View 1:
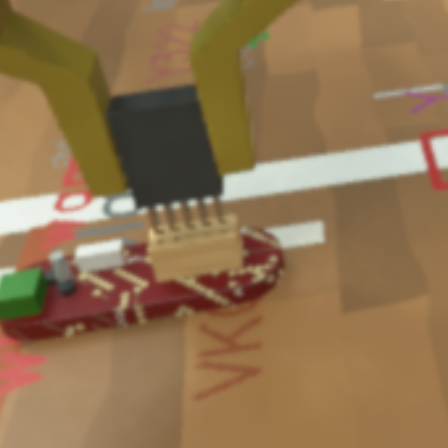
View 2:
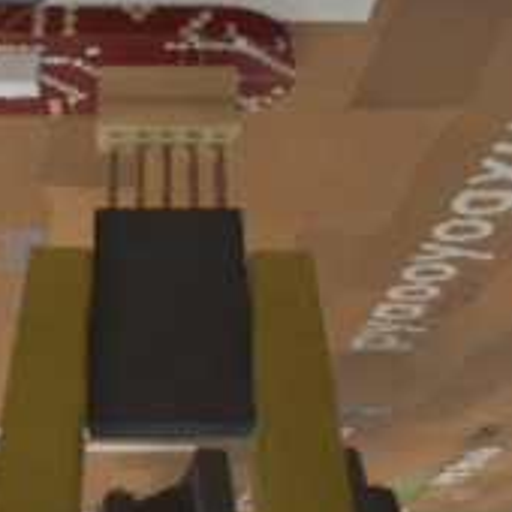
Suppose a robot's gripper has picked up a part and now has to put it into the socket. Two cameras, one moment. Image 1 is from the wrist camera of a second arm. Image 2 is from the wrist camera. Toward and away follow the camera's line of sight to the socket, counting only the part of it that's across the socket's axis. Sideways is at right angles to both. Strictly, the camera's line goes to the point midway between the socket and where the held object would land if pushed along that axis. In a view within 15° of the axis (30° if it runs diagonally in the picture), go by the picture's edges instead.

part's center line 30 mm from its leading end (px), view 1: [156, 104]
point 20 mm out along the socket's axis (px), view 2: [170, 298]
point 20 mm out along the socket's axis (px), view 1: [171, 155]
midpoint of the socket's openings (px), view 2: [167, 142]
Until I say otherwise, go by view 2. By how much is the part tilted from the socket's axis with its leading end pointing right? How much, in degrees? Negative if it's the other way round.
0
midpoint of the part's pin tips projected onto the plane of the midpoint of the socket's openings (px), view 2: [166, 142]
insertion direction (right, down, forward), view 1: [0.08, 0.84, 0.54]
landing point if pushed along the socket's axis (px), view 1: [191, 231]
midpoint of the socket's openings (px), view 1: [192, 231]
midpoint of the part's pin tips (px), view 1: [189, 223]
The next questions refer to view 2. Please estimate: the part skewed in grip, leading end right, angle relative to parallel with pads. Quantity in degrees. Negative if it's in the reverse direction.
-1
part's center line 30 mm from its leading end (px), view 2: [170, 415]
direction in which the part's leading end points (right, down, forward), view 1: [0.08, 0.84, 0.54]
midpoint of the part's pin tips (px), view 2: [166, 158]
